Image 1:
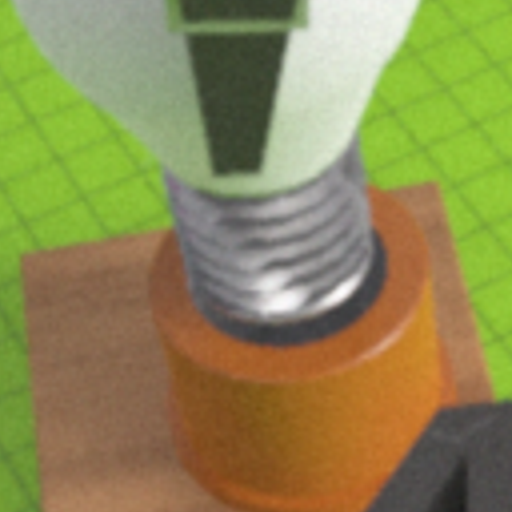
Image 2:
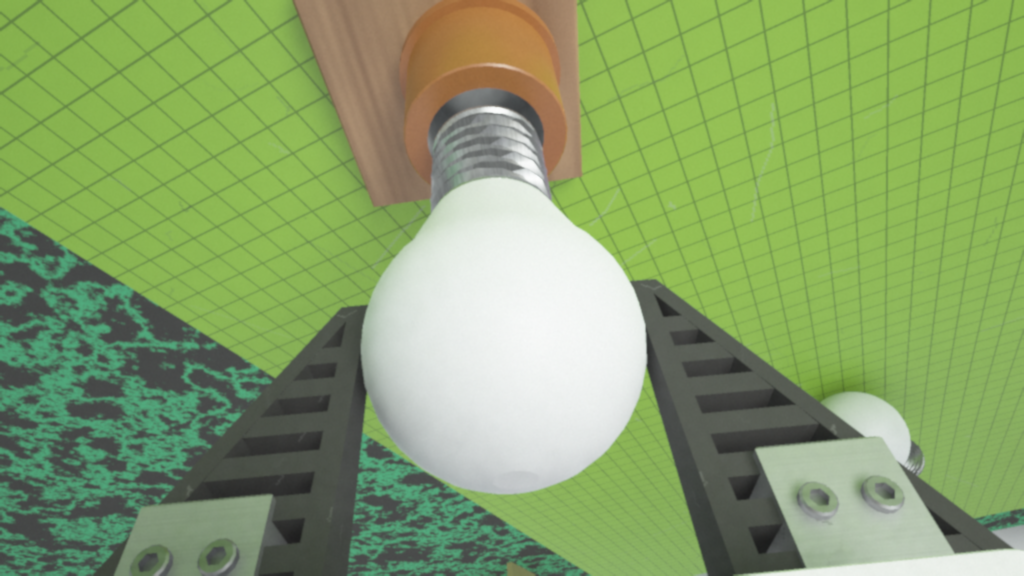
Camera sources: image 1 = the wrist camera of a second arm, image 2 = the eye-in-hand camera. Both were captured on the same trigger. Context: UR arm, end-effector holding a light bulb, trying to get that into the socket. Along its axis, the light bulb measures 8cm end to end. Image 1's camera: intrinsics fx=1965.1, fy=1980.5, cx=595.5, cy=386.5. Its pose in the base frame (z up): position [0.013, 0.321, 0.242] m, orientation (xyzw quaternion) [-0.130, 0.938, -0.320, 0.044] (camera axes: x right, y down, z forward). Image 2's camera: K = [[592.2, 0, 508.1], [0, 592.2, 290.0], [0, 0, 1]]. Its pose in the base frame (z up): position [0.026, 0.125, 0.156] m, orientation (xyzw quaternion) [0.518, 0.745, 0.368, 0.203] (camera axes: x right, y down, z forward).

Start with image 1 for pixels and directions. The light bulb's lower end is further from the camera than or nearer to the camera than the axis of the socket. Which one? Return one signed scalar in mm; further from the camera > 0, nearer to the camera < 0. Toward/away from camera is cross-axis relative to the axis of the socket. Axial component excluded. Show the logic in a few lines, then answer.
Image 1: leading end at (280, 255), socket at (288, 269)
Image 2: leading end at (486, 150), socket at (486, 141)
Let g be the gap along the axis, d the offset away from image 1's camera, and s the offset to the right in image 1
s ≈ -0.7 mm
In image 1 it looks 2.0 mm out along the axis: 0.67 g + 0.75 d = 2.0
In image 2 it looks -0.1 mm across the axis (right is positive): -1.0 d - 0.07 s = -0.1
Solving: g = 2.8 mm, d = 0.1 mm
Final answer: +0.1
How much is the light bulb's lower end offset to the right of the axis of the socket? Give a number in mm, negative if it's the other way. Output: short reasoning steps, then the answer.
Leading end at (280, 255), socket at (288, 269)
Gap along the axis ≈ 2.8 mm
Pushed straight in, it lands at (283, 269)
Its miss has a component of 5.4 px to the left
Scale that way ≈ 7.34 px/mm
Offset = 5.4 / 7.34 = 0.7 mm
Final answer: -0.7
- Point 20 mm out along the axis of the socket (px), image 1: (269, 167)
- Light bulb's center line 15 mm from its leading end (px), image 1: (265, 179)
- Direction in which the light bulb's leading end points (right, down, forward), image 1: [0.00, 0.61, 0.79]
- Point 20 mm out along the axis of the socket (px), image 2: (491, 196)
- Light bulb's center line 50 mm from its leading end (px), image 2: (501, 320)
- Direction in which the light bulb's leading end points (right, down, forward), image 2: [-0.08, -0.76, 0.64]
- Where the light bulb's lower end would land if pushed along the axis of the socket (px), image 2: (486, 143)
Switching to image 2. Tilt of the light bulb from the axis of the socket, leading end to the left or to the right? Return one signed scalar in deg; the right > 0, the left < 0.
0
